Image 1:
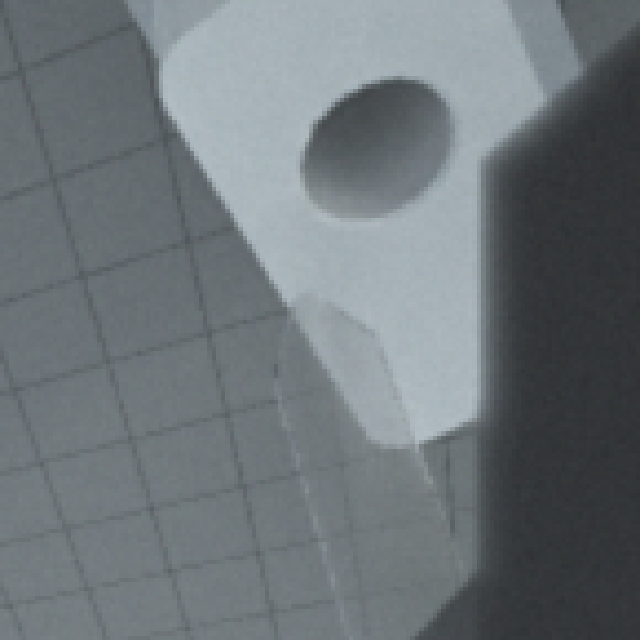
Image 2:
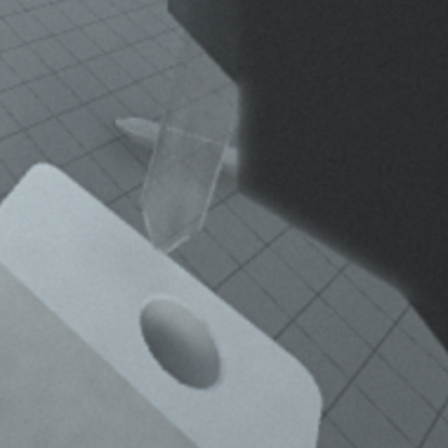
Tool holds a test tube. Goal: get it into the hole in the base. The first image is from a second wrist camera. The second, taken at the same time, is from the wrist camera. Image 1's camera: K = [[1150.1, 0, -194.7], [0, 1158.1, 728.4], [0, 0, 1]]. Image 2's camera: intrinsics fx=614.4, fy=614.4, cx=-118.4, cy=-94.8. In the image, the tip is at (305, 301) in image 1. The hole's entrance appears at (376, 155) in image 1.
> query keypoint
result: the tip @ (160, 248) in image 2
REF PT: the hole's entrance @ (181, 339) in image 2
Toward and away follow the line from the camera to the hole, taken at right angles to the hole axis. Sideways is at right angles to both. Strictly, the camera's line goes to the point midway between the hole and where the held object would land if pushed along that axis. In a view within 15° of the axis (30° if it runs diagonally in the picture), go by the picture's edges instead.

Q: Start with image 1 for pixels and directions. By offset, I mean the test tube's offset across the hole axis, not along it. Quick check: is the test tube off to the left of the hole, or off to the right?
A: It's off to the left.
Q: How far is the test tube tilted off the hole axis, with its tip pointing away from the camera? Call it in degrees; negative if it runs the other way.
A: -14
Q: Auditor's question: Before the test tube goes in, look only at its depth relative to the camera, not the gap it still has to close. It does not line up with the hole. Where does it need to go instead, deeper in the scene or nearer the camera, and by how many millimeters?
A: Nearer the camera, 9.6 mm
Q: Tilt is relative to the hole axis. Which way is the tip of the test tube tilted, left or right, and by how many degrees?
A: Left, 3 degrees
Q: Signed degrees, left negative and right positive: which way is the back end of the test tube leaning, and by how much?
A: +3°
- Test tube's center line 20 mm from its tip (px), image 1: (359, 464)
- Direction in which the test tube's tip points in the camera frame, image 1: [-0.01, -0.87, 0.49]
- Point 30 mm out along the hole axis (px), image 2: (296, 222)
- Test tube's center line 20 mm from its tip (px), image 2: (187, 153)
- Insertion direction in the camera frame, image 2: [-0.24, 0.84, 0.49]
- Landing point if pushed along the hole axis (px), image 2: (154, 255)
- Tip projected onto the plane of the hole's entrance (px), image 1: (303, 288)
